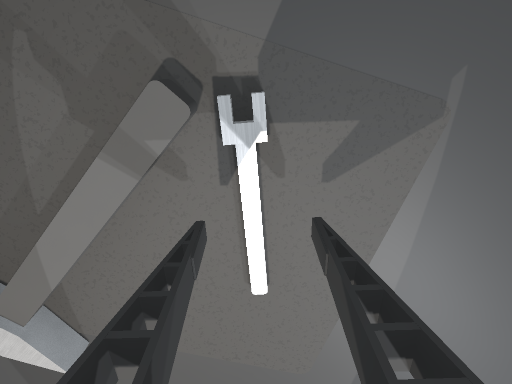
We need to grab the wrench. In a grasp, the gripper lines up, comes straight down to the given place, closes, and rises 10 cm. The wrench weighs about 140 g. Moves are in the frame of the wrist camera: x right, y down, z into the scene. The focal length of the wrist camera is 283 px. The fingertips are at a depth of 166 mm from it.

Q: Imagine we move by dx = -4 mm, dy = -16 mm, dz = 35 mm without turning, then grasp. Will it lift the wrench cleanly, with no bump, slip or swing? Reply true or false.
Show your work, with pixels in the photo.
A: Open fingertips: [209, 200] and [295, 198]
Their height above the table: 5 mm
Way in: clear.
The fingers overlap it by 3 mm from their tips.
Width at the pads: 12 mm
Once gripped, the pads press on it head-on.
Weight: about 140 g
Center of mass: [251, 198], 1 mm horizontally from the middle of where it's gripped
The pads can hold that.
Answer: true

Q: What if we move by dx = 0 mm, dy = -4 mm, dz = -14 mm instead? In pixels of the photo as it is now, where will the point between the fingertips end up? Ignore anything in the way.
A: [259, 224]
